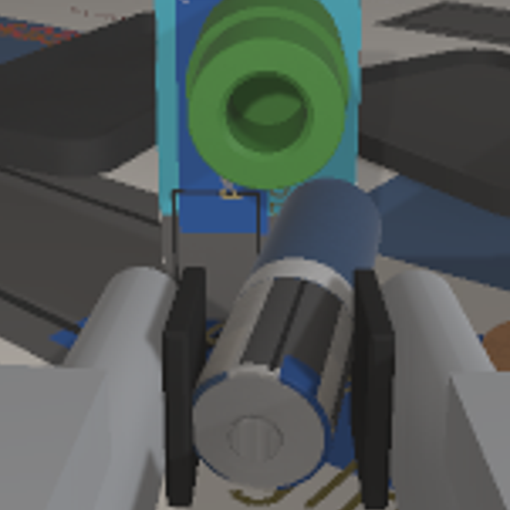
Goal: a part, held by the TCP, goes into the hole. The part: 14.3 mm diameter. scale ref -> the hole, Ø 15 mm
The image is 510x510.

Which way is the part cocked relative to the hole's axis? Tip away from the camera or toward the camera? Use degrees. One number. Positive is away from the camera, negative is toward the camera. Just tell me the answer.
-0.1
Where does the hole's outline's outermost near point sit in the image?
[264, 77]
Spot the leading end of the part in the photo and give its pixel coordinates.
[330, 224]
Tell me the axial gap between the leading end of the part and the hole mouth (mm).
48.0 mm
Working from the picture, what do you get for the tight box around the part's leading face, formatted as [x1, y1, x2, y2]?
[279, 176, 381, 271]
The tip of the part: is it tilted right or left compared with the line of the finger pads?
Right
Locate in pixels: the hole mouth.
[265, 116]
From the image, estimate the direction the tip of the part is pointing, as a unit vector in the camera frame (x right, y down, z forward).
[0.17, -0.27, 0.95]
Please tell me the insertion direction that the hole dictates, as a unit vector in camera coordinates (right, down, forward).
[0.00, -0.27, 0.96]
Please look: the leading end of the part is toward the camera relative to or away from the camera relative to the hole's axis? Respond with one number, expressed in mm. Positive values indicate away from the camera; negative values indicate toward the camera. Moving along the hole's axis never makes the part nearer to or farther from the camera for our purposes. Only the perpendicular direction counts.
0.8
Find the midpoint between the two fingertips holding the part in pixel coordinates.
[278, 343]
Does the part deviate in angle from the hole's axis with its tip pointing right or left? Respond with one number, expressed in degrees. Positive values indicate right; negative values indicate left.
10.3
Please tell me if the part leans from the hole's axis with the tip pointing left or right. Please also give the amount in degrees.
Right, 10.3°
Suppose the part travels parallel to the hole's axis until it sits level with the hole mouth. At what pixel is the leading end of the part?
[318, 119]
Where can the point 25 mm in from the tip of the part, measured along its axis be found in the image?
[300, 310]
